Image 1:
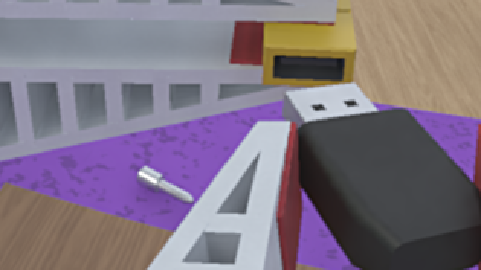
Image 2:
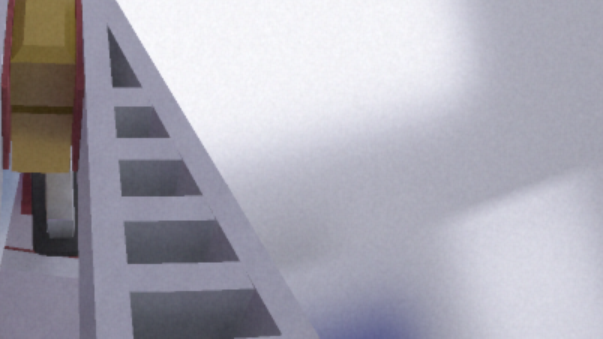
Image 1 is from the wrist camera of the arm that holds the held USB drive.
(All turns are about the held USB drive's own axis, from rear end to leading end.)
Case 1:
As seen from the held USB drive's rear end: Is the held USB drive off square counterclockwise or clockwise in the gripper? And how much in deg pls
8.6° clockwise

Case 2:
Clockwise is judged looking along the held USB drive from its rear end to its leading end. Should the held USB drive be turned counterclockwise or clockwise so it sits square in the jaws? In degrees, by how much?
8.6° counterclockwise

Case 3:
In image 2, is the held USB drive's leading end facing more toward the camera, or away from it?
Toward

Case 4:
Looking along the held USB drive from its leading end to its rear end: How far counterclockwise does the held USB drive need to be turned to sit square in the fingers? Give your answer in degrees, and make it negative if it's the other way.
-8.6
